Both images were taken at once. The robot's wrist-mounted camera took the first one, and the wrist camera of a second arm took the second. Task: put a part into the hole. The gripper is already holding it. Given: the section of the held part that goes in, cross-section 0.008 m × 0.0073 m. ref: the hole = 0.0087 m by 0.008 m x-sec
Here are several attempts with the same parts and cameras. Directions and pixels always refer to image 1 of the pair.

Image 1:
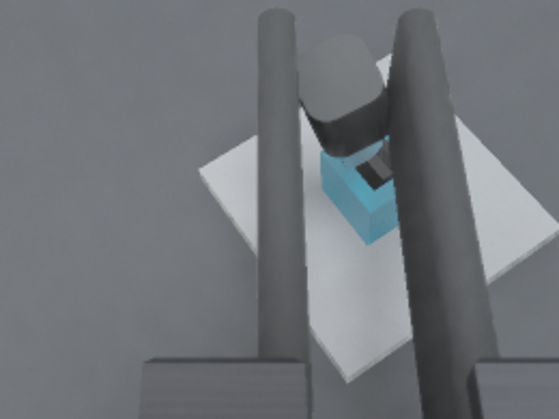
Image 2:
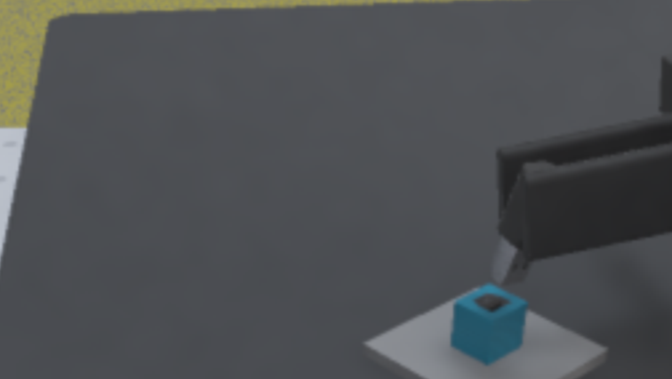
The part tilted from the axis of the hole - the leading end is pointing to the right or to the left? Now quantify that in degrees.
right, 5 deg
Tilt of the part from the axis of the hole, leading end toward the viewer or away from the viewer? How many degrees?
away, 14 deg
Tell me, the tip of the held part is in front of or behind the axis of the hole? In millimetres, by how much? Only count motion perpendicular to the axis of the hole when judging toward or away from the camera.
in front, 2 mm
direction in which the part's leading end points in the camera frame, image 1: [0.19, 0.32, 0.93]
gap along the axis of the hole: 10 mm

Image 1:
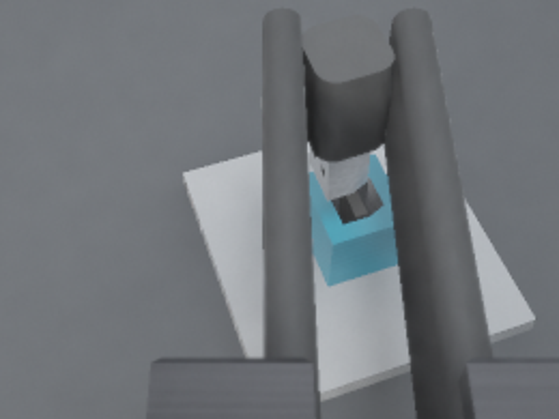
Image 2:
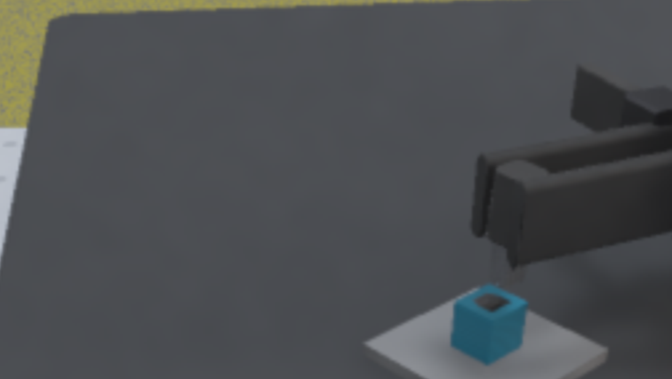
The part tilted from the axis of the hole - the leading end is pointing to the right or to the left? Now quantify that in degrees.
right, 2 deg
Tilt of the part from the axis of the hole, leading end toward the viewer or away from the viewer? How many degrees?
away, 2 deg
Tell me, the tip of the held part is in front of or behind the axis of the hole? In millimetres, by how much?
in front, 2 mm
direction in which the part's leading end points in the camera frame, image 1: [0.04, 0.62, 0.78]
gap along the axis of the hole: 8 mm
